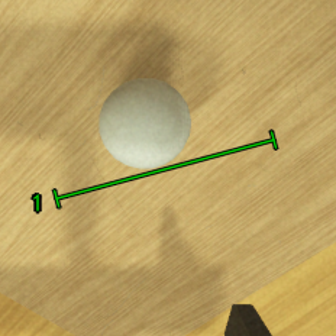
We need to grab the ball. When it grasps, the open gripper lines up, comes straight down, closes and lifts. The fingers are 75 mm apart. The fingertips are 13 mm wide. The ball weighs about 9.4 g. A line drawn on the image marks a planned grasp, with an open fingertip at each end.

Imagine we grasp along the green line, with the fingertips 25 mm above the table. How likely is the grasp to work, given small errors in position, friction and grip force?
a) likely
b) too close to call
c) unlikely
c
